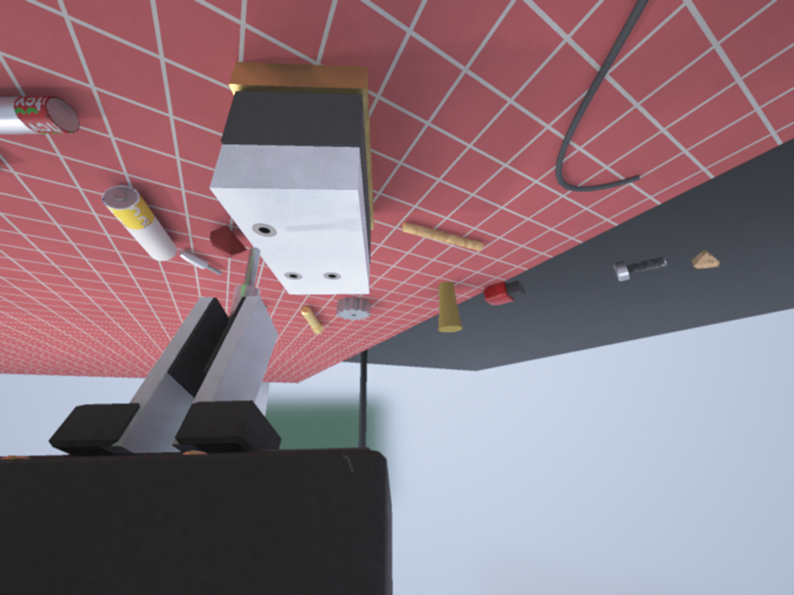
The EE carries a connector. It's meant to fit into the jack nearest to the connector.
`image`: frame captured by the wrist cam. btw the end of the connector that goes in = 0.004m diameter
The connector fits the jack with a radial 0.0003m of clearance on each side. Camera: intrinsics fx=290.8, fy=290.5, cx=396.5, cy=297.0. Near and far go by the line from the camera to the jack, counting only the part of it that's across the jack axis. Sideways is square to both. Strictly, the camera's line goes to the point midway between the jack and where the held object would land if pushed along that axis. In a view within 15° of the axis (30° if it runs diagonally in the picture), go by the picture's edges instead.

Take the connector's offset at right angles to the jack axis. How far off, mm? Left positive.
2 mm
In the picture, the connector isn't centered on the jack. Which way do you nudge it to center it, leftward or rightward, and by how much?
Rightward, 2 mm
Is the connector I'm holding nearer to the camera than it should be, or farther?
It's farther than it should be.
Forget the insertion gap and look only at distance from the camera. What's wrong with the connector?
Too far from the camera.
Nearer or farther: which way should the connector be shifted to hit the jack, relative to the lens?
Nearer
